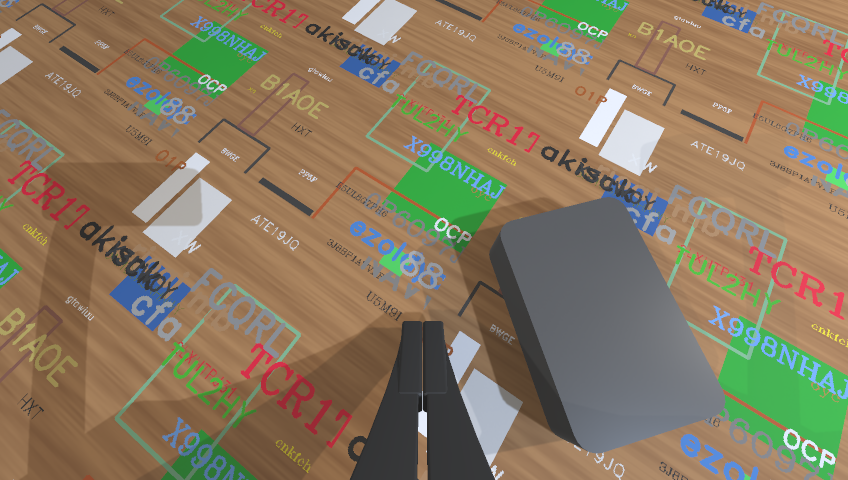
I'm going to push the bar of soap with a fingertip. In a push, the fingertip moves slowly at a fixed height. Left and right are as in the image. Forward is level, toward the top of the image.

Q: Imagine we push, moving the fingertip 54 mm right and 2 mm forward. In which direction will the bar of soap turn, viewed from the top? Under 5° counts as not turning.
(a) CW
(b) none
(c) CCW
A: b

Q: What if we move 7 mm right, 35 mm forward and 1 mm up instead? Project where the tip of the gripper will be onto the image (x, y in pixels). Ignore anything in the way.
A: (439, 247)

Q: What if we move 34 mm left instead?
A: (337, 328)

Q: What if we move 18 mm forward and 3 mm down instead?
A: (422, 286)
